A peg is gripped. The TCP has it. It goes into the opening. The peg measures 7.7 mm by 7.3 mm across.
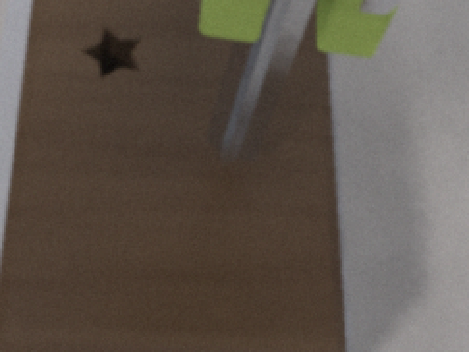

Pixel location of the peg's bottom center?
(232, 144)
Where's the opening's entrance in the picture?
(113, 52)
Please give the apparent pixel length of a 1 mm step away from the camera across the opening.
5.5
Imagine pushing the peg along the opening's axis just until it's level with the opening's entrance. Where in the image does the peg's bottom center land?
(228, 165)
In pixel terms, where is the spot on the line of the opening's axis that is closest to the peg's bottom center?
(114, 29)
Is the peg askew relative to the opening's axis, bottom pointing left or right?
left
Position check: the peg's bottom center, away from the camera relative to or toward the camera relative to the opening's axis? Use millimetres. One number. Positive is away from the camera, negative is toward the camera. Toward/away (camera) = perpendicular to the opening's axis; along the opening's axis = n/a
-17.0
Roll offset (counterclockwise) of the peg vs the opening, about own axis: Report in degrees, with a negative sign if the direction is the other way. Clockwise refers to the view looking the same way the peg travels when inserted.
-3.8
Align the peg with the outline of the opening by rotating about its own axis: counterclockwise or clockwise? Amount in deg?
counterclockwise, 3.8°
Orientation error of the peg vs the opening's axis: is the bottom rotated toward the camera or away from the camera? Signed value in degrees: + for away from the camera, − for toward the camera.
0.0
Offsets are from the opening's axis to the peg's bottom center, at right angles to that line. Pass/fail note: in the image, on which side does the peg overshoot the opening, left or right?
Right
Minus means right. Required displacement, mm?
19.0 mm
